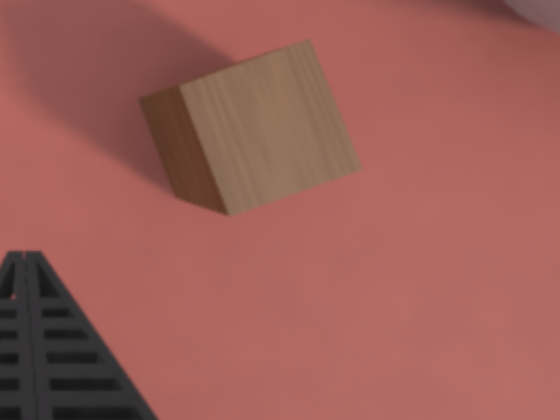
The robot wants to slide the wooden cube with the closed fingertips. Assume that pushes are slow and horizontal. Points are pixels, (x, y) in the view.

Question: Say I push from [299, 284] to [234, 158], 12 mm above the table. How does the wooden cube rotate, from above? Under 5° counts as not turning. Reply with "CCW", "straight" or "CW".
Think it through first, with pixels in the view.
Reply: In the view, it goes mostly up.
The center of mass is at [233, 128]. Projected to the push's height, it's at [219, 129].
The push's line passes through the center of mass.
Pushing up, through the center of mass, slides it with almost no turn.
Answer: straight
